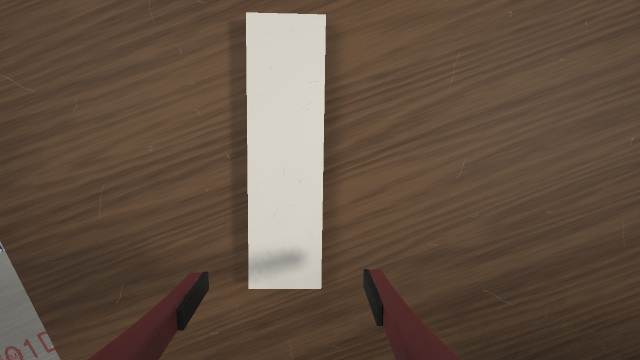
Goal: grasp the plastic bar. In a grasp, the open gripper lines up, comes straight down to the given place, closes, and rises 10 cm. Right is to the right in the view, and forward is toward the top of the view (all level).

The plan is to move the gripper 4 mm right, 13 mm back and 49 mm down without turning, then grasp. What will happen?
It's held firmly, and lifts cleanly.

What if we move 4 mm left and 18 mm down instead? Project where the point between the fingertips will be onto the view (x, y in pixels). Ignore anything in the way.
(281, 264)

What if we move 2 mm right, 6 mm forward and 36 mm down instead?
(293, 240)

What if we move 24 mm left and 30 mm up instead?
(210, 313)

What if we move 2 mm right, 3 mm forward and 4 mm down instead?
(291, 268)

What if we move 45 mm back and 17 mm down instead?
(289, 354)

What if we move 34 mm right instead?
(365, 277)

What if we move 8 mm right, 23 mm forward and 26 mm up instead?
(303, 244)
